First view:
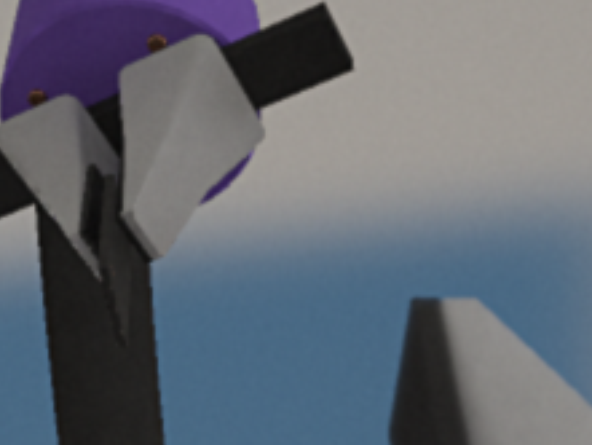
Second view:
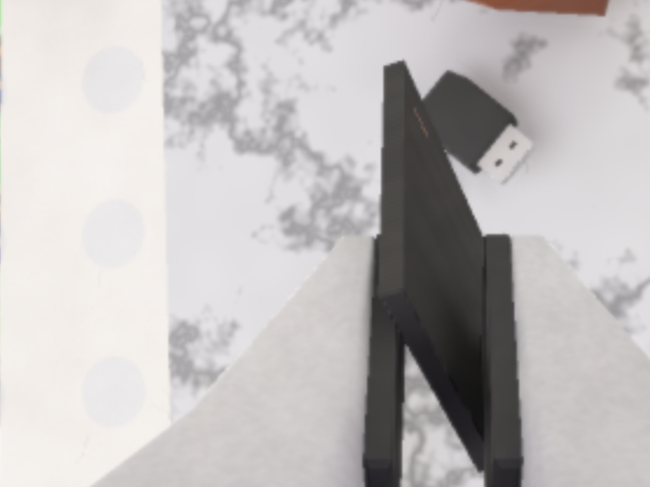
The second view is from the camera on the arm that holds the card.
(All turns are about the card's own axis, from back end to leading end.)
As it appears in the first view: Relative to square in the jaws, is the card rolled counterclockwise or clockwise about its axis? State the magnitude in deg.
20.0° clockwise
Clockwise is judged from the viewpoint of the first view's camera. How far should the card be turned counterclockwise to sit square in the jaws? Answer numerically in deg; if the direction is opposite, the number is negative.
20.0
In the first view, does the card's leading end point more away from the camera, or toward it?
Toward
